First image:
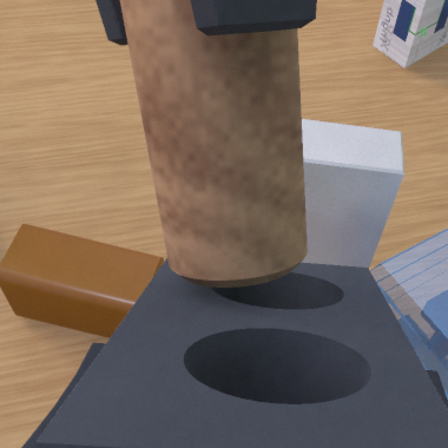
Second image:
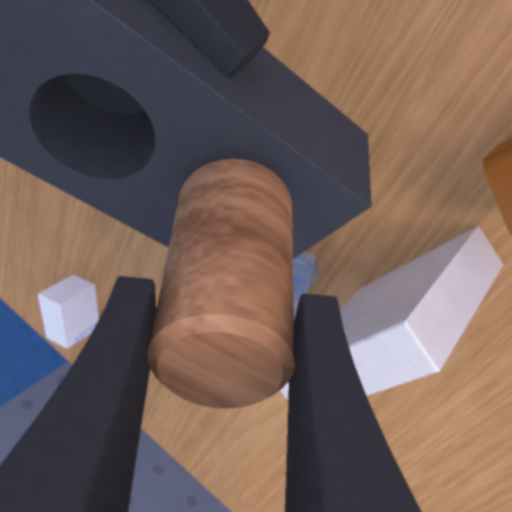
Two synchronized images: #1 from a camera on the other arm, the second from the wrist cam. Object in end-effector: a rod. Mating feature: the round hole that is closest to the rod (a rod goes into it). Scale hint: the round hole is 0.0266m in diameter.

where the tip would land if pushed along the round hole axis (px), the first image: [238, 290]
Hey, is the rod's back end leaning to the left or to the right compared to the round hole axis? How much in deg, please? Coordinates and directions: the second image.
1° right
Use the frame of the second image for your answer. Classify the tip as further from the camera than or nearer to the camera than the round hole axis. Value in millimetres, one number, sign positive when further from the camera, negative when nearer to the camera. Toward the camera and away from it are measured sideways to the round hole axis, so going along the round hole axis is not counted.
-8.4
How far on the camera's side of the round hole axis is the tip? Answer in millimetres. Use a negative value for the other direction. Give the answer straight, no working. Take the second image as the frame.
8.4
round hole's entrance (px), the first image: [277, 287]
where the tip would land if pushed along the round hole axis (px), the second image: [237, 190]
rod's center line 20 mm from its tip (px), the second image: [229, 263]
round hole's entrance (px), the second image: [230, 214]
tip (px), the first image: [239, 266]
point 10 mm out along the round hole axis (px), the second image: [226, 246]
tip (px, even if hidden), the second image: [235, 204]
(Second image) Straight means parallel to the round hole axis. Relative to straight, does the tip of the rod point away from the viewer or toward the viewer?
away
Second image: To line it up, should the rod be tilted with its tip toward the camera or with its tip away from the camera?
Tilt it 10° with its tip toward the camera.
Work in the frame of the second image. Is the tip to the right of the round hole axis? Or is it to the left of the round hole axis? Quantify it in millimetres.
0.9 mm right
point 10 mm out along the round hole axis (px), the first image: [281, 236]
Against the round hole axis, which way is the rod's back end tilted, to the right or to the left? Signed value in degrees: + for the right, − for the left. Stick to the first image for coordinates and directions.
-9
